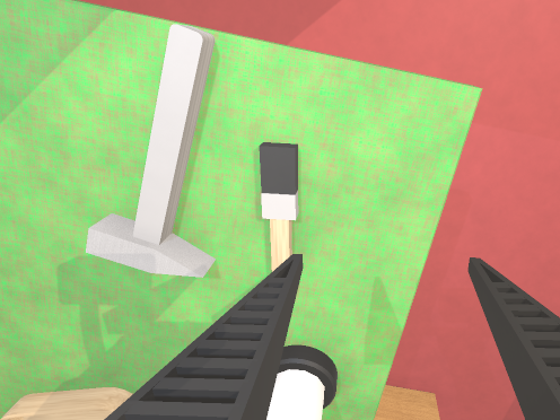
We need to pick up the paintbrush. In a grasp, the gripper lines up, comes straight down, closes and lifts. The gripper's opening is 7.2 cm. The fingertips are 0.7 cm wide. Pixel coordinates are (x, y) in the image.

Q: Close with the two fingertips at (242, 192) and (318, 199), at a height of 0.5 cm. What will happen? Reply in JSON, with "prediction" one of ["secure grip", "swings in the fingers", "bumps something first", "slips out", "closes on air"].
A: {"prediction": "secure grip"}
